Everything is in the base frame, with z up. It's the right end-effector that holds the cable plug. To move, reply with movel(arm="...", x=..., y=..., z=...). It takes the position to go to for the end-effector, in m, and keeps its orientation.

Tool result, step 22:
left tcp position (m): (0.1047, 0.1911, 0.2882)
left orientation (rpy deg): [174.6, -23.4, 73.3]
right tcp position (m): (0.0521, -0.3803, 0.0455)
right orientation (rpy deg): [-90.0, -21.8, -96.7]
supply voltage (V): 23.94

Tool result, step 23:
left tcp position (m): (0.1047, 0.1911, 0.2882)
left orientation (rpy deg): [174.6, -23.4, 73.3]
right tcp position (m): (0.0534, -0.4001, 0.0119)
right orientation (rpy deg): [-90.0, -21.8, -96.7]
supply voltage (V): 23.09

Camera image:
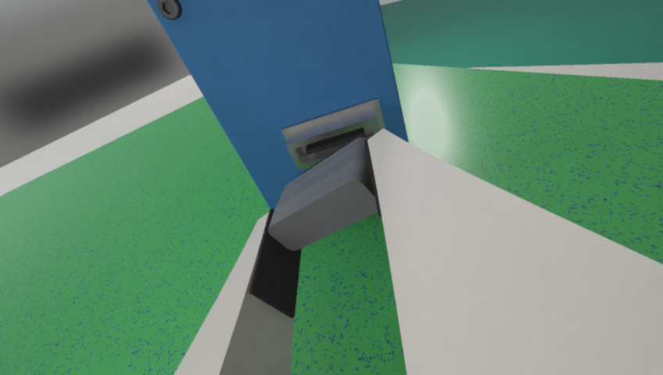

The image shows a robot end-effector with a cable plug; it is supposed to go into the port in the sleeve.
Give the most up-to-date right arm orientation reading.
[-90.0, -21.8, -96.7]
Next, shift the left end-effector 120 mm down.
movel(arm="left", x=0.1047, y=0.1911, z=0.1682)
